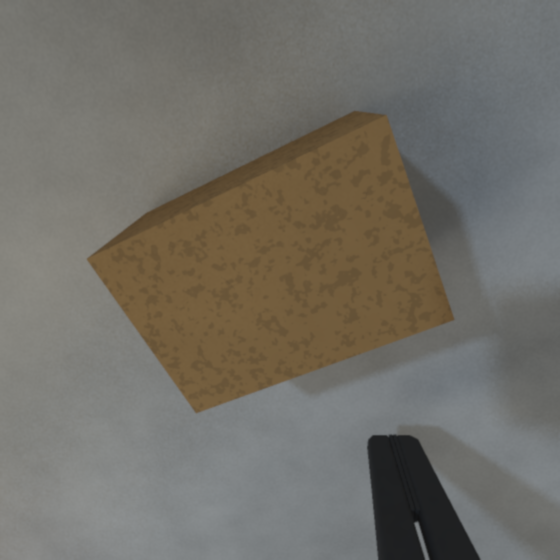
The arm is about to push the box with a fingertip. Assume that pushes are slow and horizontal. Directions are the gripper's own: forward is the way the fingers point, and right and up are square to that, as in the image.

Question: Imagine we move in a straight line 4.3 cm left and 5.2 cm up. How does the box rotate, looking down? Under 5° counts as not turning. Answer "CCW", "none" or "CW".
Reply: CW

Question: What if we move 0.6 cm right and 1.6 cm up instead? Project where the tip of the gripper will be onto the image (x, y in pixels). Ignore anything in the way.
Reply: [418, 397]

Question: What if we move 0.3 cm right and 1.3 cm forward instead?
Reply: [392, 409]

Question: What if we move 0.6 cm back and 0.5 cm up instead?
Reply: [398, 443]

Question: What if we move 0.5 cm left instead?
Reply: [373, 439]
